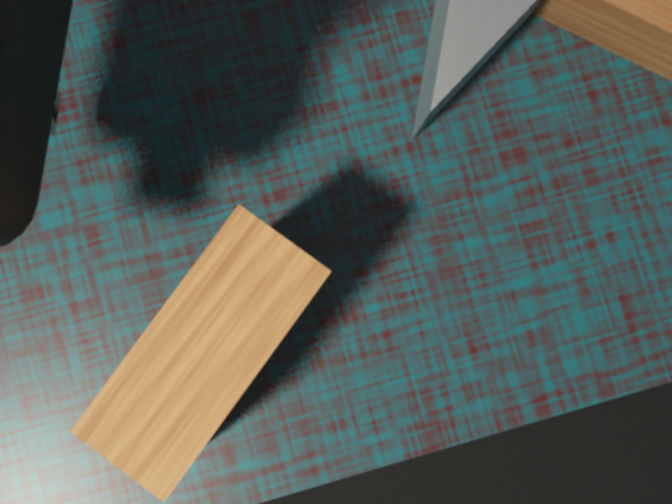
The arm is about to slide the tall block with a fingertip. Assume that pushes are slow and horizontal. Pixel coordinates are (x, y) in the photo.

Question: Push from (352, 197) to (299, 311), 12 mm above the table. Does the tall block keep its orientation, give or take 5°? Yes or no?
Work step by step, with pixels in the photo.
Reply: In the photo, it goes mostly down.
The center of mass is at (217, 345). Projected to the push's height, it's at (225, 343).
The push's line passes right of the center of mass.
Pushing down, right of the center of mass, turns it clockwise.
Answer: No
